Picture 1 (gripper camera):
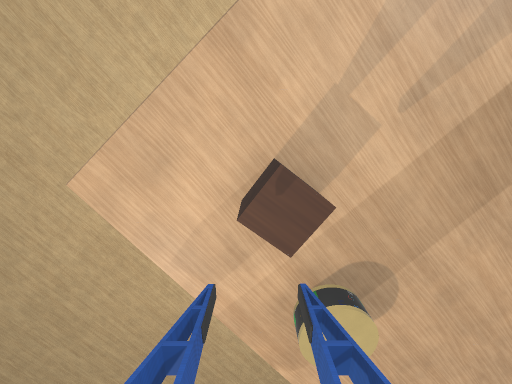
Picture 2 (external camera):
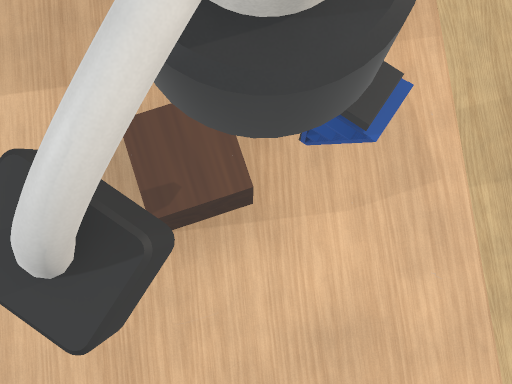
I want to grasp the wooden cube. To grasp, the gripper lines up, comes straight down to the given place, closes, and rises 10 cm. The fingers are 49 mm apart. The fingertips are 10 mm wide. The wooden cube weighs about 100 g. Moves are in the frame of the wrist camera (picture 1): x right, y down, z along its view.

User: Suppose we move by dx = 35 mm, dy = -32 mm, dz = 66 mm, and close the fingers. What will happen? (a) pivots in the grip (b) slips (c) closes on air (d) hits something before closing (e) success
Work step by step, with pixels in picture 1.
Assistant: Open fingertips: (268, 220) and (320, 220)
Their height above the table: 27 mm
Way in: a finger hits the wooden cube at (270, 229).
Answer: d
